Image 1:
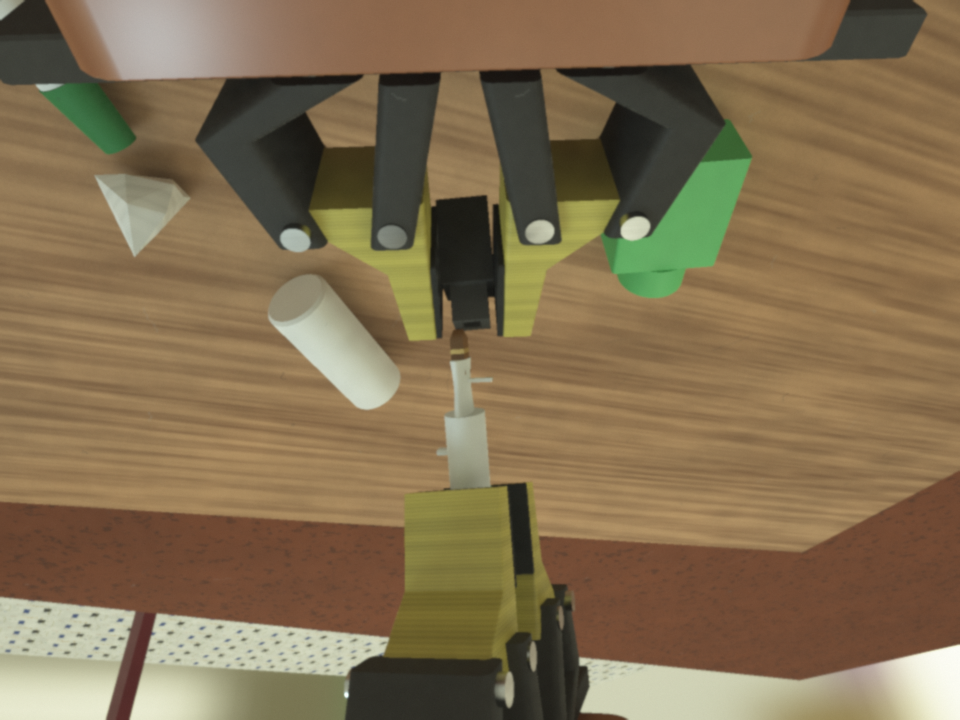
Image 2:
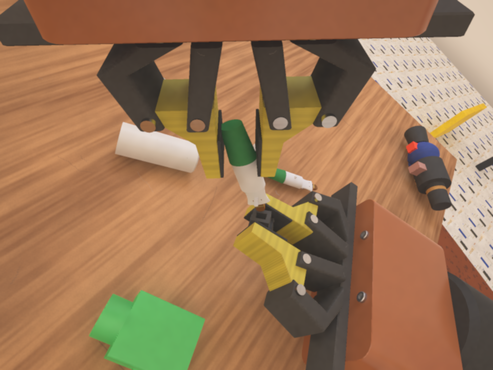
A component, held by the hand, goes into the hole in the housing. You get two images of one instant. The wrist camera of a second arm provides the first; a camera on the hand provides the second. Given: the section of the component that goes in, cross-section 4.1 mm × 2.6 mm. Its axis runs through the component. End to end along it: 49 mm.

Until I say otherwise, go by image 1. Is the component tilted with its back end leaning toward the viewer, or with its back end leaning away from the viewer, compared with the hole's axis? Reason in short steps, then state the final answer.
If it were straight, the component would be seen about 76° from end-on
It's seen about 92° from end-on
Its back end leans 92 - 76 = 16° away from the viewer, so its tip points toward the viewer
Answer: away
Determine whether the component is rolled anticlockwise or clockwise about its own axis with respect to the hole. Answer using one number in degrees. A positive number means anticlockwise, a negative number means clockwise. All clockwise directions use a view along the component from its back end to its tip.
11
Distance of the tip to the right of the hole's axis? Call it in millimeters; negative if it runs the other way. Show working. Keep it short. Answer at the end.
Tip at (458, 329), hole at (472, 325)
Gap along the axis ≈ 0.5 mm
Pushed straight in, it lands at (457, 326)
Its miss has a component of 14.3 px to the left
Scale that way ≈ 5.16 px/mm
Offset = 14.3 / 5.16 = 2.8 mm
Answer: -2.8
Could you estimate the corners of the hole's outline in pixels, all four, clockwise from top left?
(463, 322), (479, 321), (480, 327), (465, 328)
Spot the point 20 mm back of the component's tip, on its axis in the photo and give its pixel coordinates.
(466, 430)
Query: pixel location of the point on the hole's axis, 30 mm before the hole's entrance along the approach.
(483, 482)
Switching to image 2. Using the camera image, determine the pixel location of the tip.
(261, 210)
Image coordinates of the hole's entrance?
(261, 215)
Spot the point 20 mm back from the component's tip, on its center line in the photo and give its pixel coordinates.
(250, 180)
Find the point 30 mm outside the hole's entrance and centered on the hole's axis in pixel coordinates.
(263, 171)
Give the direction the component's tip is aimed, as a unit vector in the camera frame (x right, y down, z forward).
[0.26, 0.69, 0.68]
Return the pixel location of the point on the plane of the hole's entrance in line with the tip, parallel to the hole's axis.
(261, 210)
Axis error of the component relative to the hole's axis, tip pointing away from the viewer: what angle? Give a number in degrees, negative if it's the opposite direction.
-3
